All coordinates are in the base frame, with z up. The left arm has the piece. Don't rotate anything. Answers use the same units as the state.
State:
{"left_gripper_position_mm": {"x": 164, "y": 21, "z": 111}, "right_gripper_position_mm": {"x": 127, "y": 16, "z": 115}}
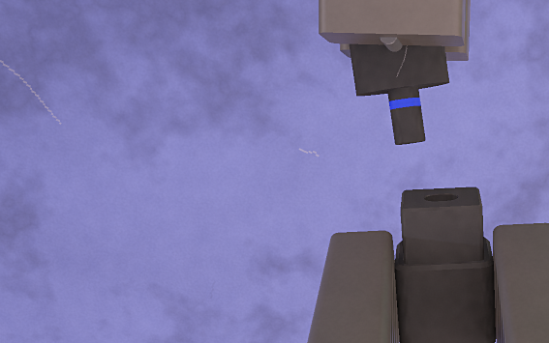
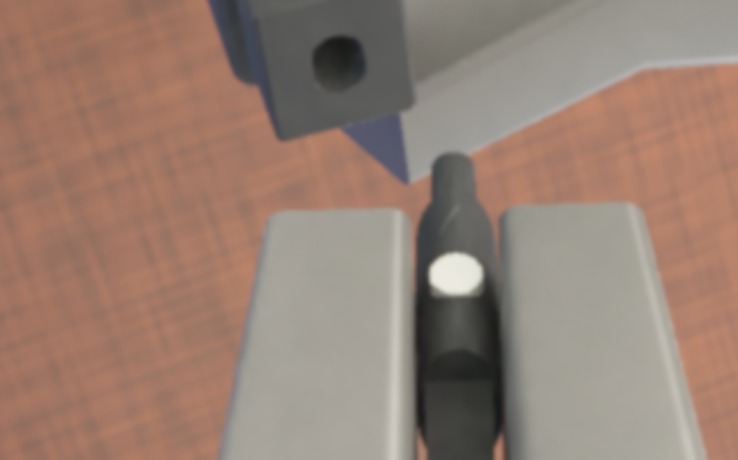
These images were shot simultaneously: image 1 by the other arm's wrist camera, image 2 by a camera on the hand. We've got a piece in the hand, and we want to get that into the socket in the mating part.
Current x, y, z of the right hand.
{"x": 127, "y": 16, "z": 115}
